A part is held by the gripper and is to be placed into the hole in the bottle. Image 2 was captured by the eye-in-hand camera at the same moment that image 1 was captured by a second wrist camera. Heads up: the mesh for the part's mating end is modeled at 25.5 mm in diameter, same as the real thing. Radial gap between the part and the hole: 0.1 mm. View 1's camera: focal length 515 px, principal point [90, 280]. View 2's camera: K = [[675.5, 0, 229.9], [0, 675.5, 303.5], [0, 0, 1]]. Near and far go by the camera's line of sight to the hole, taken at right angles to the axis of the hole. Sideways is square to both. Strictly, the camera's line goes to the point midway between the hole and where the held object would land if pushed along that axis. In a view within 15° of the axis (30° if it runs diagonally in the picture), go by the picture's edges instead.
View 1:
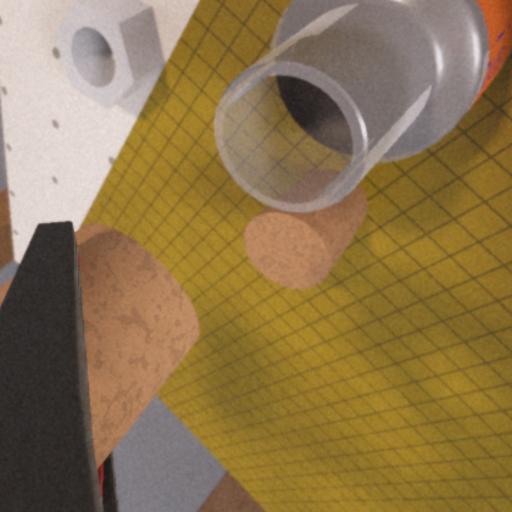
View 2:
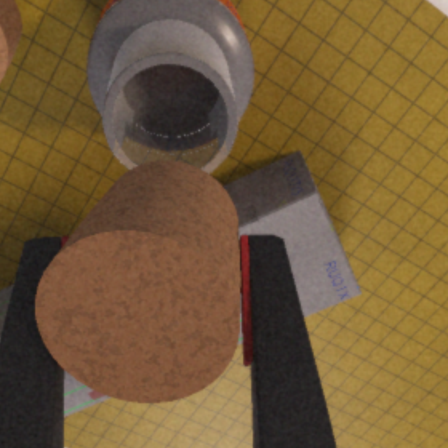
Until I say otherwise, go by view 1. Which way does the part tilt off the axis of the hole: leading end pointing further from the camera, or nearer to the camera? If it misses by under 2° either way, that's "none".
Nearer

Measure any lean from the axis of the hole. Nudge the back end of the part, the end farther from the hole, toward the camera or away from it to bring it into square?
Toward the camera

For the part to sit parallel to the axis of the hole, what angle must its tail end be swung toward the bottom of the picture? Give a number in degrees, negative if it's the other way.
-2

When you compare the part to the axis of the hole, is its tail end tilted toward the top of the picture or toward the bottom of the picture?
Down

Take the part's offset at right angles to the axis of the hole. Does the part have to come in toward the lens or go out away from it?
out
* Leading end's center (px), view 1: [134, 287]
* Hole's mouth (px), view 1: [282, 143]
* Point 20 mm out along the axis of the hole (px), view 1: [223, 196]
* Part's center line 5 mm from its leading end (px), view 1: [111, 310]
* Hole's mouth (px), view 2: [170, 122]
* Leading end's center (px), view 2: [170, 226]
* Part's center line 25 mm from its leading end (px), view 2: [143, 304]
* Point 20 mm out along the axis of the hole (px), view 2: [170, 158]
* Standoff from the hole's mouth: 45.5 mm
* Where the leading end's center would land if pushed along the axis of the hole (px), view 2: [171, 128]
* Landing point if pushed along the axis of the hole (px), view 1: [289, 145]

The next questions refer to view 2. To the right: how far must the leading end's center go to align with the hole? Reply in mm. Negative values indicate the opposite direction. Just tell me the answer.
-0.1
